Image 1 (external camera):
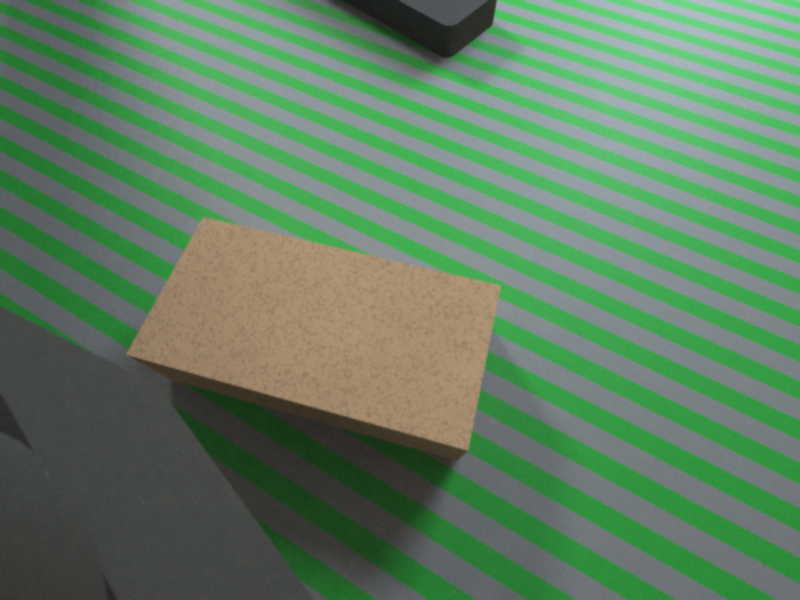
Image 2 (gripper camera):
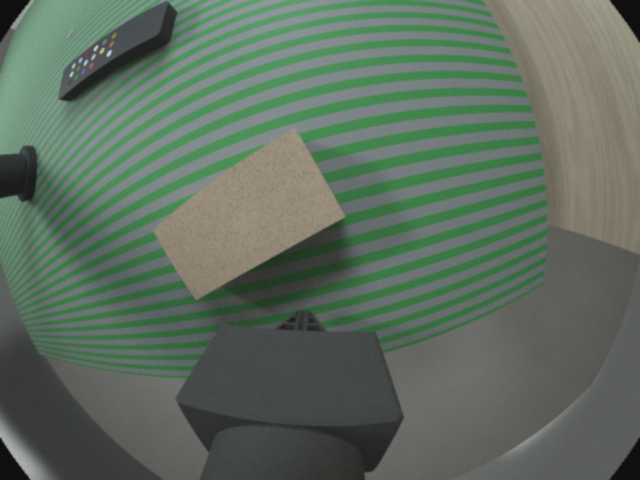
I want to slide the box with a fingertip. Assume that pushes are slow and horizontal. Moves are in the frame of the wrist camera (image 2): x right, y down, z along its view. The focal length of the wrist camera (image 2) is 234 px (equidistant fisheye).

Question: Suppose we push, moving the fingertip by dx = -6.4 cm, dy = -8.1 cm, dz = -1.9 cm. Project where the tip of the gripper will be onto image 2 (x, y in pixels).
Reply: (210, 205)

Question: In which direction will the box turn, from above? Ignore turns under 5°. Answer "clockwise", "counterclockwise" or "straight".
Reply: clockwise

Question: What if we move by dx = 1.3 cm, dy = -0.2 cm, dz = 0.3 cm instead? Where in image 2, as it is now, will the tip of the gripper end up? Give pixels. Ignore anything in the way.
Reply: (321, 312)

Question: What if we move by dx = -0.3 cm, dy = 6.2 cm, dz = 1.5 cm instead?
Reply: (303, 374)
